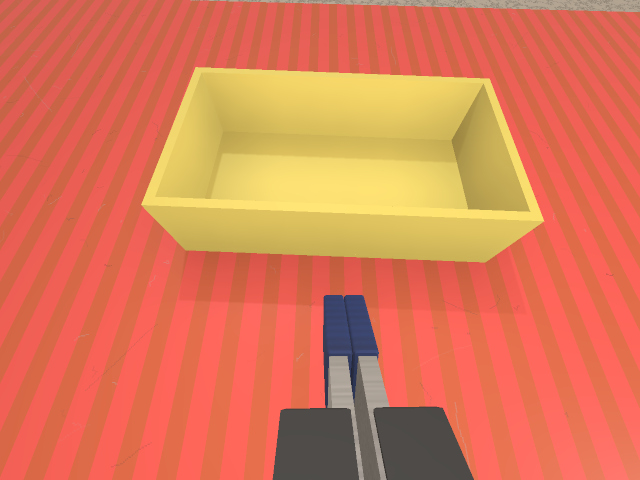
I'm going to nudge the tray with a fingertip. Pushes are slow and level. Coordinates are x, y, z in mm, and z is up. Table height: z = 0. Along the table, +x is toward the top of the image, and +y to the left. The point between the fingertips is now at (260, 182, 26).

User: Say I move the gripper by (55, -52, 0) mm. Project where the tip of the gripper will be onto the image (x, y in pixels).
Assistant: (451, 196)

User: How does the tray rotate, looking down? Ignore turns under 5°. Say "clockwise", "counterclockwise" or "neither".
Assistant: counterclockwise

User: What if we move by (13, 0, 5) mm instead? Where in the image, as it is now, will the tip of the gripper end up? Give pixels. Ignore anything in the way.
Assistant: (342, 281)

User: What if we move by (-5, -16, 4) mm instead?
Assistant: (392, 334)

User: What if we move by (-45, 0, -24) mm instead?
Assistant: (341, 459)

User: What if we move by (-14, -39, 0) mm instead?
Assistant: (458, 364)

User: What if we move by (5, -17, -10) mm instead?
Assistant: (381, 313)

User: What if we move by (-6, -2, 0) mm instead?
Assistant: (348, 339)
